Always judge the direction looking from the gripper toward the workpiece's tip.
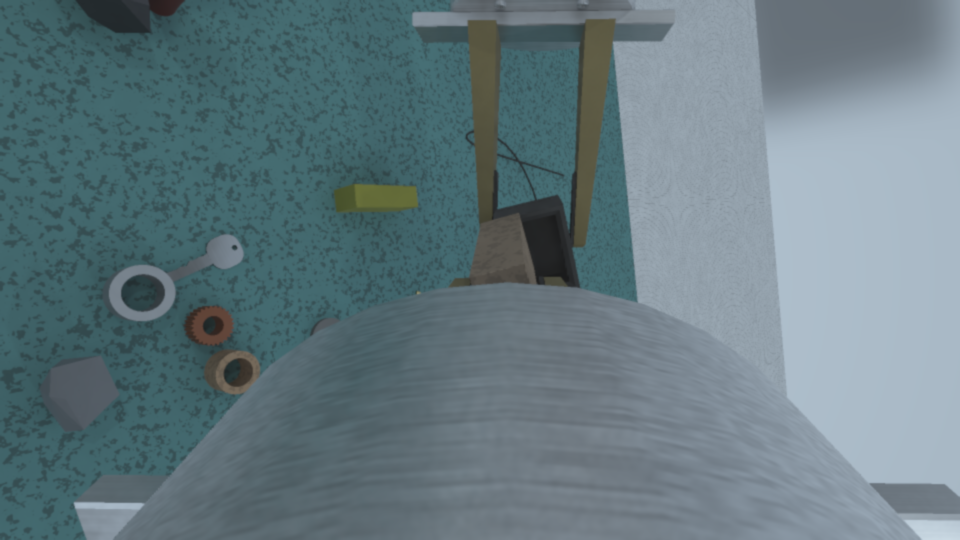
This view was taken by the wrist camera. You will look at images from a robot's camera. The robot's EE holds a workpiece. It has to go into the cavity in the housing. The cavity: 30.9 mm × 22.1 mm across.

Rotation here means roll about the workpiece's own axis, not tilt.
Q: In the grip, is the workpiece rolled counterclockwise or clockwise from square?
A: counterclockwise
